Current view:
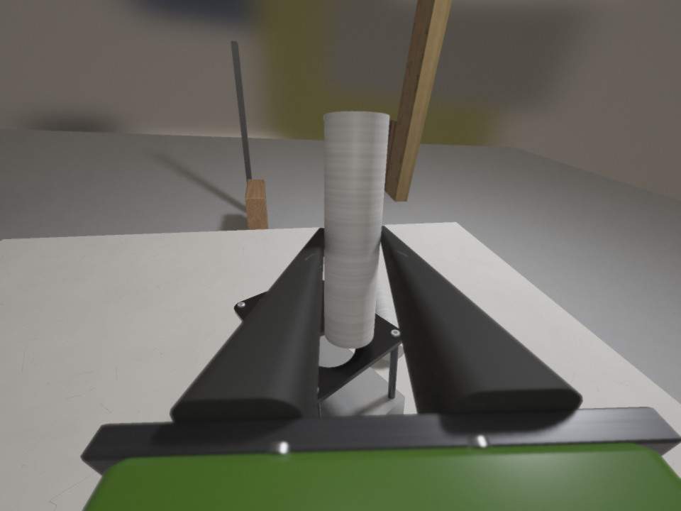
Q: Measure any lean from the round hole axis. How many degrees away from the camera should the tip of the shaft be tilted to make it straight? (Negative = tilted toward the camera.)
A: 5°
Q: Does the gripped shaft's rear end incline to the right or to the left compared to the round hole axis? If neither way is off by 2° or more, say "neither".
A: right
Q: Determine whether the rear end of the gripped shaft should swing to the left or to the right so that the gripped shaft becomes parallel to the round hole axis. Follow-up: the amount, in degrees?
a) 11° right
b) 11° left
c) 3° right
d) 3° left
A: d
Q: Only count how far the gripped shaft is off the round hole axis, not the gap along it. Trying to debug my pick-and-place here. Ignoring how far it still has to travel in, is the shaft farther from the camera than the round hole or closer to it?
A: Farther
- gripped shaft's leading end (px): (348,332)
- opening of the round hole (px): (330,347)
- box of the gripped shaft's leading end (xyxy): [324, 318, 373, 348]
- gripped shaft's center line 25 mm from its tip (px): (350,291)
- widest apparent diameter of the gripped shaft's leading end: 49 px
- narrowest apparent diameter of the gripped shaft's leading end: 30 px
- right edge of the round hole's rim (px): (355,346)
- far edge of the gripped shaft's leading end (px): (347,318)
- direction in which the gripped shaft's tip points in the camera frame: [-0.02, 0.94, 0.35]
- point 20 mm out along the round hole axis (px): (328,318)
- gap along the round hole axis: 8.3 mm
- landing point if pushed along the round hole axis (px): (349,344)
